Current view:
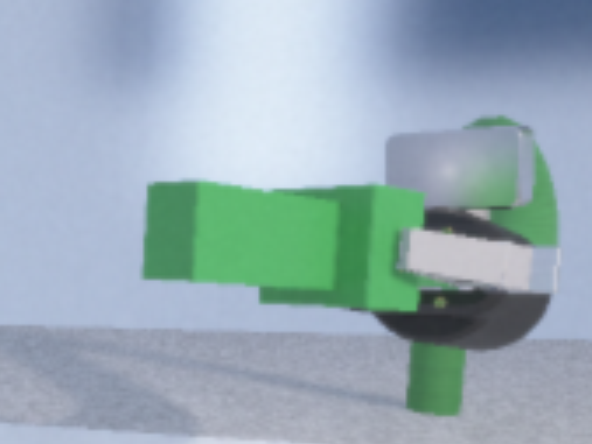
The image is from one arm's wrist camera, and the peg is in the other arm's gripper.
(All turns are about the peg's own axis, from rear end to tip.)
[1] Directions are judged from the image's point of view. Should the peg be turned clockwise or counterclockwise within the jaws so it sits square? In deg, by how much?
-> 0°

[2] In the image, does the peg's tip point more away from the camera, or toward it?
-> Toward

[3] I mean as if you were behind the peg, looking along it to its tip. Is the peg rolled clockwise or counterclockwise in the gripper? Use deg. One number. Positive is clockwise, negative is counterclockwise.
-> 0

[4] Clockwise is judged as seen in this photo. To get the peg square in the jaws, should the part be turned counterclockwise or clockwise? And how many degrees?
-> 0°
